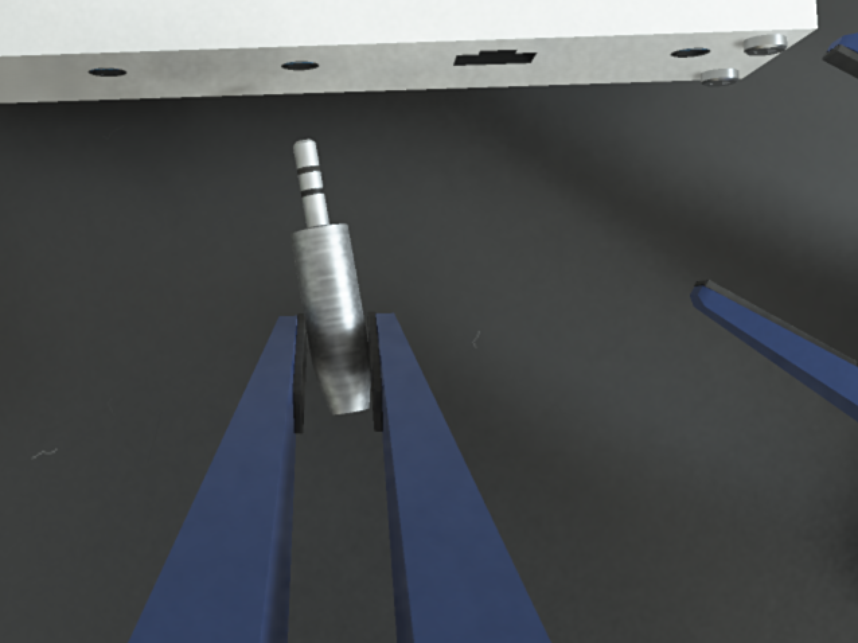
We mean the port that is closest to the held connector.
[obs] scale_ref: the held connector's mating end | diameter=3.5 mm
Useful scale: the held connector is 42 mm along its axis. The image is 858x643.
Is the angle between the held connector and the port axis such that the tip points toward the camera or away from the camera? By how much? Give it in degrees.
away, 1°
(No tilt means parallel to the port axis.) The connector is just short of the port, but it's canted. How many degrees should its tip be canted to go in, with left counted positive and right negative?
-8°
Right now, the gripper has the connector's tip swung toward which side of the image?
Left
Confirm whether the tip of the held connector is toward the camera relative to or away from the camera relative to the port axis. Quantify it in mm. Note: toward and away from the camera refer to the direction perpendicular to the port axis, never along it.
away, 2.0 mm
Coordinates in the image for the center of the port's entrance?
(300, 65)
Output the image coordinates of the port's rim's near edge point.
(300, 62)
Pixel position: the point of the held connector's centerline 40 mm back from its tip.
(347, 397)
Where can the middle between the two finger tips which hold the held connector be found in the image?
(337, 331)
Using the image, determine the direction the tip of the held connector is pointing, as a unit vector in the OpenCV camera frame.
[-0.17, -0.98, 0.09]
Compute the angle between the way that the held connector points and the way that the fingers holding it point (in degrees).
65°
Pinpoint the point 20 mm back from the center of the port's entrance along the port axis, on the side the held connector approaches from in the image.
(303, 194)
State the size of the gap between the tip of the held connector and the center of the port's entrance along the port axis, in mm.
11.5 mm
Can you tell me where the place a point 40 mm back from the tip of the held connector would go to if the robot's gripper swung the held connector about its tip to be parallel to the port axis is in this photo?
(310, 401)
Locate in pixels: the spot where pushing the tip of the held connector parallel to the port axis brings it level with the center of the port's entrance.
(301, 68)
